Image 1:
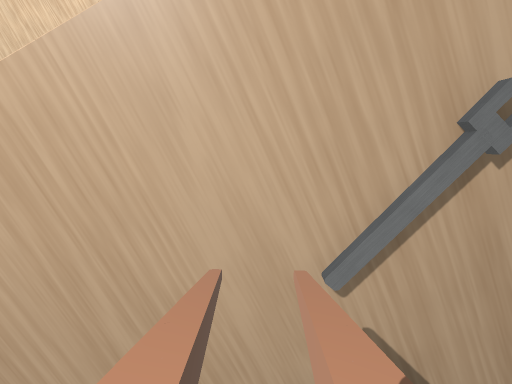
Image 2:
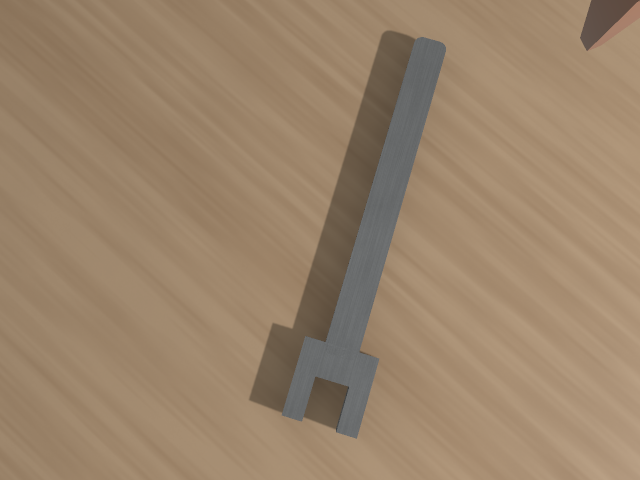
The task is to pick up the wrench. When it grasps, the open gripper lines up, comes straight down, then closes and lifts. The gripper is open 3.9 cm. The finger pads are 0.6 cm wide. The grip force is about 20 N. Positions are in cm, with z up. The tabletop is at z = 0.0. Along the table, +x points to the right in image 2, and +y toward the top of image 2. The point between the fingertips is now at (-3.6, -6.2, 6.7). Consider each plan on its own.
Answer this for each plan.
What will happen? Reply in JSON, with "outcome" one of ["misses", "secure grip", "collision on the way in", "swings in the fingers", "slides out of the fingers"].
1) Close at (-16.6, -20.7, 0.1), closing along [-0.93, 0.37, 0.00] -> {"outcome": "collision on the way in"}
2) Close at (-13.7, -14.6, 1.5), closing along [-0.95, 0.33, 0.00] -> {"outcome": "misses"}
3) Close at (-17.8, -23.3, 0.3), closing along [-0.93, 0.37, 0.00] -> {"outcome": "misses"}
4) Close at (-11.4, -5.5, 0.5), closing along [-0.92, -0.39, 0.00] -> {"outcome": "swings in the fingers"}
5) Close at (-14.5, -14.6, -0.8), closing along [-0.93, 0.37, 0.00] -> {"outcome": "collision on the way in"}
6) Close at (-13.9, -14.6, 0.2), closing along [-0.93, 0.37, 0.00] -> {"outcome": "secure grip"}
